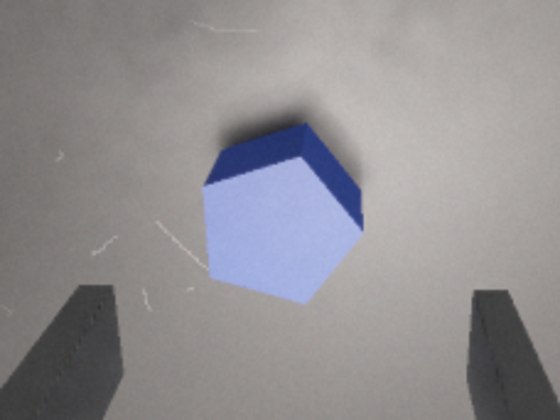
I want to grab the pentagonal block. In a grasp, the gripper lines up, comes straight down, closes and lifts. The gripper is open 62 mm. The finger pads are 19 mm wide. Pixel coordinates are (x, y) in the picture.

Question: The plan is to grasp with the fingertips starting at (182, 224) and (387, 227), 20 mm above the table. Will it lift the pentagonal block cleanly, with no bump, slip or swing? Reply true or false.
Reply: true
